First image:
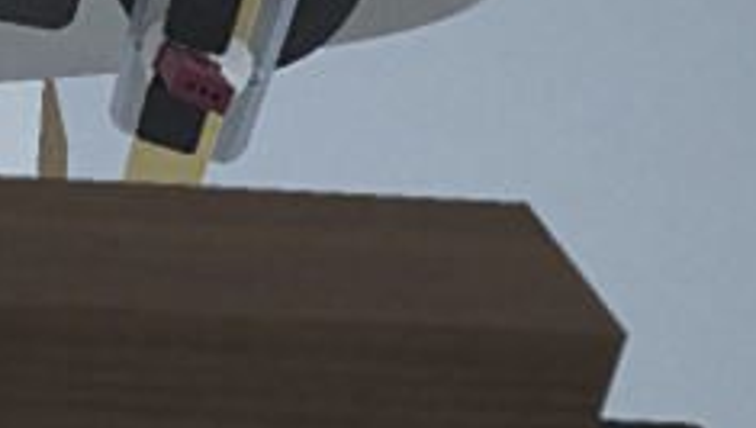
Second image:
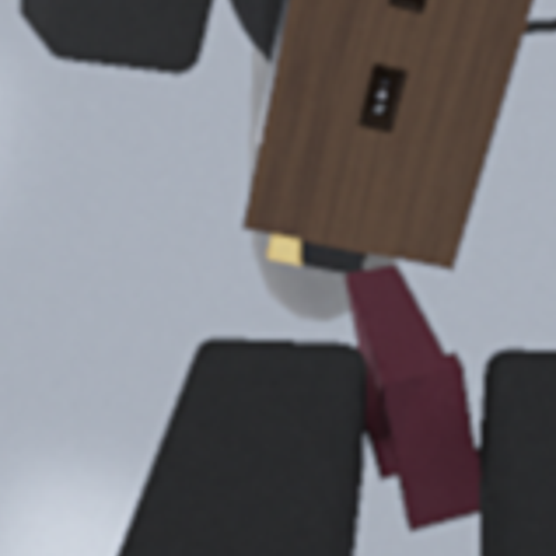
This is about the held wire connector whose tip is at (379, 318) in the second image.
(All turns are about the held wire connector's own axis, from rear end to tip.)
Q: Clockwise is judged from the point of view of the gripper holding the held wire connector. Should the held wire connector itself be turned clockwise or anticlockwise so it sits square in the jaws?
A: Clockwise
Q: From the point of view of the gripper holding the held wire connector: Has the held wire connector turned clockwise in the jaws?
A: No
